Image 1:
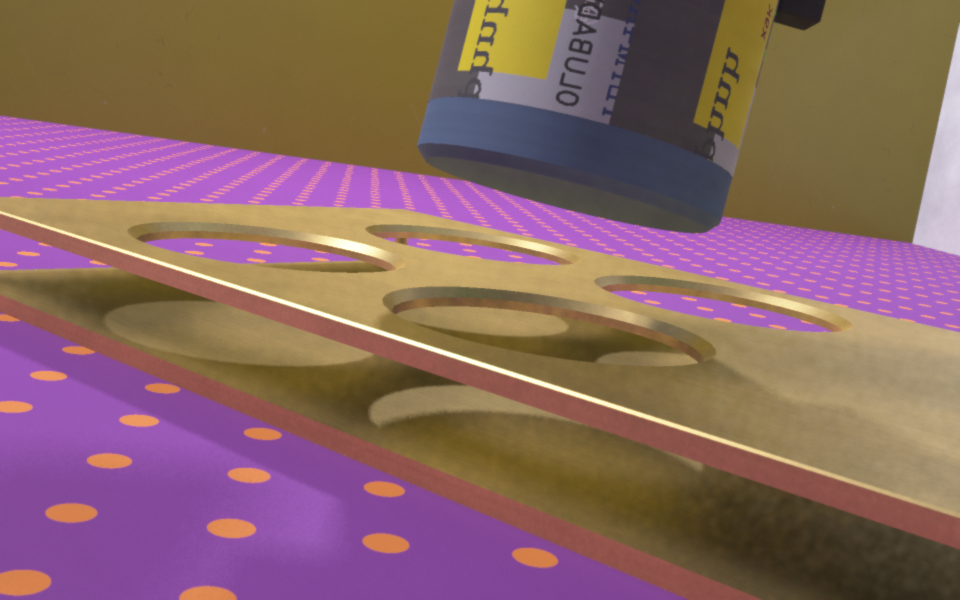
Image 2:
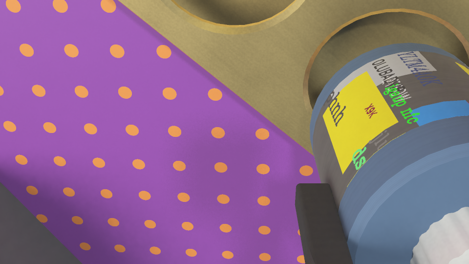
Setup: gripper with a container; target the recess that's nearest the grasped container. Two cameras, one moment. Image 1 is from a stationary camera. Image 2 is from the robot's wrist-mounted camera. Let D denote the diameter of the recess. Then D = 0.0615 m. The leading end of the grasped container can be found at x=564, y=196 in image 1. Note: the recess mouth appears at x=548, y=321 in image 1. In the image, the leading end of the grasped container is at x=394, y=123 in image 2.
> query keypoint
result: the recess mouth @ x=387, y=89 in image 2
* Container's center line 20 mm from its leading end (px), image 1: x=590, y=96
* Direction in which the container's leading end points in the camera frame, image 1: [-0.25, 0.97, 0.02]
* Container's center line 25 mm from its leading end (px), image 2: x=416, y=159
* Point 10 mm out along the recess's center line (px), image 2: x=390, y=102
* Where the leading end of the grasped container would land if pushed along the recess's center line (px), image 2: x=386, y=88
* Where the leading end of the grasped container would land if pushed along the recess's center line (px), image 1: x=544, y=320
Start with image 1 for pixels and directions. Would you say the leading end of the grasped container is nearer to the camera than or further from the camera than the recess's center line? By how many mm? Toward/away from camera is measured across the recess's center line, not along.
0.3 mm further
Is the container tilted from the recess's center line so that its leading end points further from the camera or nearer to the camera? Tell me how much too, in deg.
9° nearer
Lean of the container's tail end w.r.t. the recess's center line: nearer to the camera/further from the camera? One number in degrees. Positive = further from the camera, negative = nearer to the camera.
+9
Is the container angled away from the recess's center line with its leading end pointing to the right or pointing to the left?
Left
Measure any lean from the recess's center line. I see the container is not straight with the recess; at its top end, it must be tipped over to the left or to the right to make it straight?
It must be tipped to the left.
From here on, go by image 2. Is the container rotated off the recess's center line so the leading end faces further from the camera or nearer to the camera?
Further
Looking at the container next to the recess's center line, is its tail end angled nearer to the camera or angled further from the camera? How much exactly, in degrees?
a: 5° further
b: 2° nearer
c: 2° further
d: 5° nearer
d
